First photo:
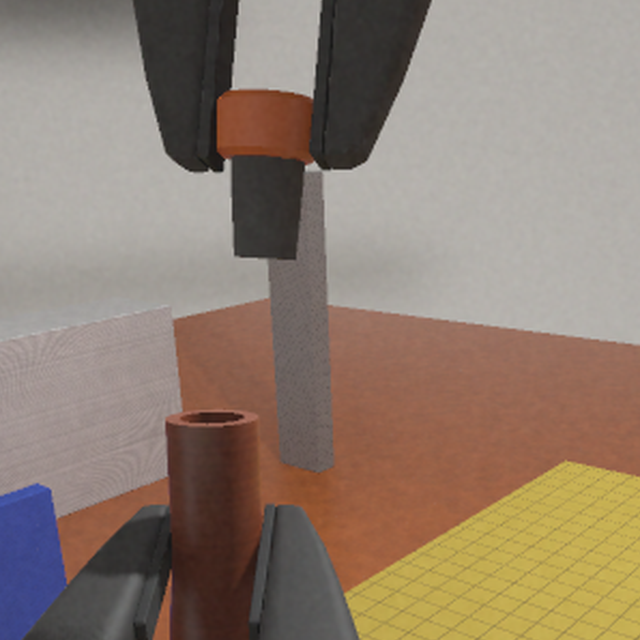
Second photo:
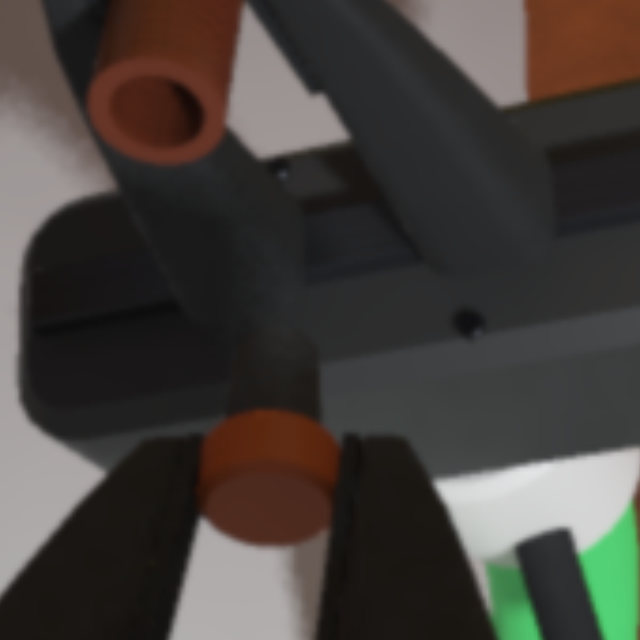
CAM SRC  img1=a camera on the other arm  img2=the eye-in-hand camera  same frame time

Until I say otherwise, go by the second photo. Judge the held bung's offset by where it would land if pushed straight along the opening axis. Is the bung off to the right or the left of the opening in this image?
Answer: The right

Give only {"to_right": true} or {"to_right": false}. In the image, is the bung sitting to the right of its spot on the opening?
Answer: {"to_right": true}

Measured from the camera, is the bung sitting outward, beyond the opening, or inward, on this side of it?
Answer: Outward

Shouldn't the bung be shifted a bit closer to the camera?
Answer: Yes

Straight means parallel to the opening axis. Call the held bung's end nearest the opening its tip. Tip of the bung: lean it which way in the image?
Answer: Right

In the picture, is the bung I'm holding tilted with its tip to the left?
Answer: Yes

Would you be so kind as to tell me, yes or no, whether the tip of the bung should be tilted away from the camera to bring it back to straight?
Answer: No

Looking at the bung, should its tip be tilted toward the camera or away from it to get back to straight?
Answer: toward

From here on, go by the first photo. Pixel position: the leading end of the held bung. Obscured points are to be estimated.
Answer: (265, 258)

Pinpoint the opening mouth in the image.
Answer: (212, 417)

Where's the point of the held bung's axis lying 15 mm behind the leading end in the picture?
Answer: (268, 156)

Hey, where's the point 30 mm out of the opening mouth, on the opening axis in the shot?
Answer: (204, 245)

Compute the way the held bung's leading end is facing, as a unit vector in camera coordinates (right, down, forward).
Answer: [-0.05, 0.97, 0.25]

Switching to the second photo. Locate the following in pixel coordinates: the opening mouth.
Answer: (157, 112)

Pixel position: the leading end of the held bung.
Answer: (277, 354)

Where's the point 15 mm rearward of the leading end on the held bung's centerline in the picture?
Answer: (271, 453)

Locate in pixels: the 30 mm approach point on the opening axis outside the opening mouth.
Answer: (122, 292)

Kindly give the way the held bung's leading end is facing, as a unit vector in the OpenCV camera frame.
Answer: [-0.03, -0.76, 0.65]

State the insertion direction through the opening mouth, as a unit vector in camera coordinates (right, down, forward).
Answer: [0.01, -0.78, 0.62]

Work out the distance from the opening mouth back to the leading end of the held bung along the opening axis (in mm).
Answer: 28.0

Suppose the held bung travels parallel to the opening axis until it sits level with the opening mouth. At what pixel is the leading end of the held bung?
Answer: (295, 188)

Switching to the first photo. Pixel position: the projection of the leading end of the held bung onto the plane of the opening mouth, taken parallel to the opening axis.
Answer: (269, 435)
